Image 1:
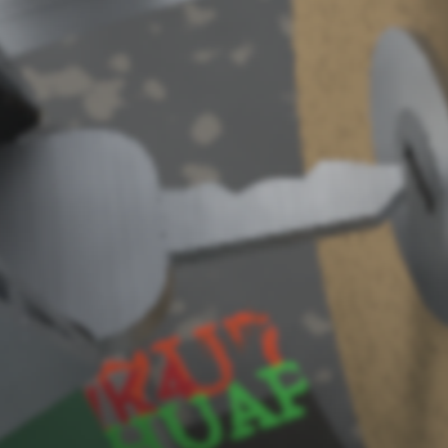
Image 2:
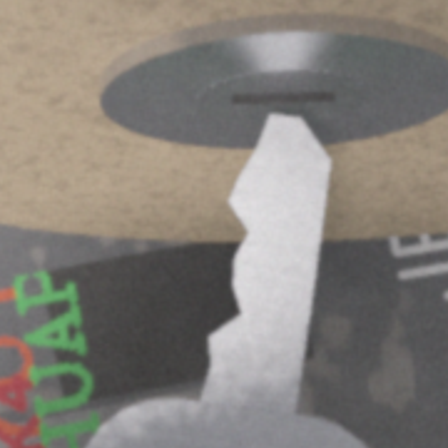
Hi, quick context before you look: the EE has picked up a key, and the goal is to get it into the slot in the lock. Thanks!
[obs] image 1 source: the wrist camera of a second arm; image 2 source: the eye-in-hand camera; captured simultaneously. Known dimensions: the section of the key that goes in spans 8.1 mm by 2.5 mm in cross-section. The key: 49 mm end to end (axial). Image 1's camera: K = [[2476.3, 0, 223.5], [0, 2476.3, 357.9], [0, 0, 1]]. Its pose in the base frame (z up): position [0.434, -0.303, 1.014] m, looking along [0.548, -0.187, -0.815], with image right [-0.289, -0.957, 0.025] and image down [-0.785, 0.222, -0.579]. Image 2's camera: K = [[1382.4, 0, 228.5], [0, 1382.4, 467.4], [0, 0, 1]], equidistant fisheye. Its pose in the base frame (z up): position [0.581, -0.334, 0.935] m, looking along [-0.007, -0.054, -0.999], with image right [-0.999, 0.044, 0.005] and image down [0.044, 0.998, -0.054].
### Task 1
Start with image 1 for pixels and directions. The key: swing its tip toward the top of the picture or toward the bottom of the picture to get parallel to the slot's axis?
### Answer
Up
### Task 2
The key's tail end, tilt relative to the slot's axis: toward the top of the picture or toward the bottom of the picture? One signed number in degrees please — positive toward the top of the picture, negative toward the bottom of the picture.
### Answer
+2
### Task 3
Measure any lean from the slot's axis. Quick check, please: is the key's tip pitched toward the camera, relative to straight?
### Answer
Yes
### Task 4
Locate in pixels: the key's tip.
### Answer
[402, 182]
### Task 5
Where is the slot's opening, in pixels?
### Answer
[419, 178]
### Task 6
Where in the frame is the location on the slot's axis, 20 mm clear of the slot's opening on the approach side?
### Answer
[223, 221]
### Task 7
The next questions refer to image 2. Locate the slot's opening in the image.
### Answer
[283, 98]
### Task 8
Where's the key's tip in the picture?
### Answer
[285, 118]
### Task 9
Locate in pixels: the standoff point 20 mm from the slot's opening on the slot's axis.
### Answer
[296, 340]
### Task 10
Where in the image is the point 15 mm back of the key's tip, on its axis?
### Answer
[259, 300]
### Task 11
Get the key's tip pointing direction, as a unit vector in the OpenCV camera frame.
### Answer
[0.14, -0.98, -0.13]
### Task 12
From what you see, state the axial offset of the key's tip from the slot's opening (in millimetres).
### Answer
1.8
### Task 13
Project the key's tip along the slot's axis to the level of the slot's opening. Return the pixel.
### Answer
[283, 98]
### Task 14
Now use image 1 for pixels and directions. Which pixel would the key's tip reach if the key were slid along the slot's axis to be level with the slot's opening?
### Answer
[419, 178]
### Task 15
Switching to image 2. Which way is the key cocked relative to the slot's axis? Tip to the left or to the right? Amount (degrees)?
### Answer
11° right
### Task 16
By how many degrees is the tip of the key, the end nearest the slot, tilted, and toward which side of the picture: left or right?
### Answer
11° to the right
